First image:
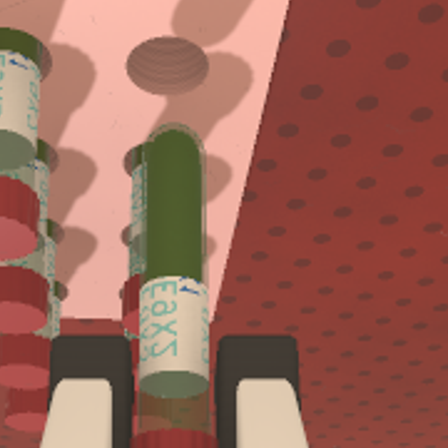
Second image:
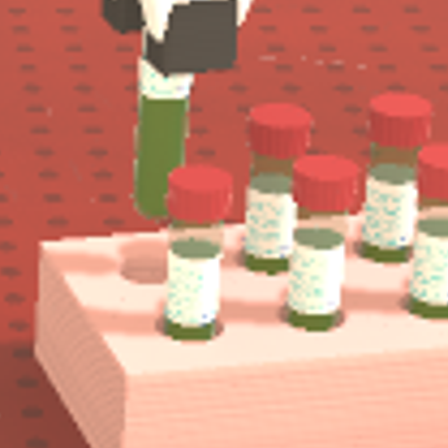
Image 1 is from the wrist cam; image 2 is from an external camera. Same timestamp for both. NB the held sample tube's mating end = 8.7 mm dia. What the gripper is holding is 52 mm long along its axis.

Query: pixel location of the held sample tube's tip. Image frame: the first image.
[173, 130]
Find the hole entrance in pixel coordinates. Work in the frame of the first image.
[167, 67]
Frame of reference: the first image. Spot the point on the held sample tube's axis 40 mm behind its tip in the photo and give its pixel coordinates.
[174, 397]
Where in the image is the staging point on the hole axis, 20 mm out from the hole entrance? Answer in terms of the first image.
[167, 186]
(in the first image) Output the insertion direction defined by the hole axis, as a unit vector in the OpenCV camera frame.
[0.00, -0.93, 0.36]
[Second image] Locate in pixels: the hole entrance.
[149, 270]
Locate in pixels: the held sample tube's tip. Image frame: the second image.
[155, 218]
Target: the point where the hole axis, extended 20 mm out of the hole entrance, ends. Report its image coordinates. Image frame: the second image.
[156, 171]
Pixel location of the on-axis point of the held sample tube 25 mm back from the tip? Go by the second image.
[164, 92]
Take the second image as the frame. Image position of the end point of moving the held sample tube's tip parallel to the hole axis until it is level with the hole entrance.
[152, 267]
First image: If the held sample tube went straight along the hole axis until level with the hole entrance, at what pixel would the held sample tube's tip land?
[173, 71]
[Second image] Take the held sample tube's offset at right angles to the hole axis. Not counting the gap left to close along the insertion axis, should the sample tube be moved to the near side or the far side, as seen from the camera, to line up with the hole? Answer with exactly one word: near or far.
near
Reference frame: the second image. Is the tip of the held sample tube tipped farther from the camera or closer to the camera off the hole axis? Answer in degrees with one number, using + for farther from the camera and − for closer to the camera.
0
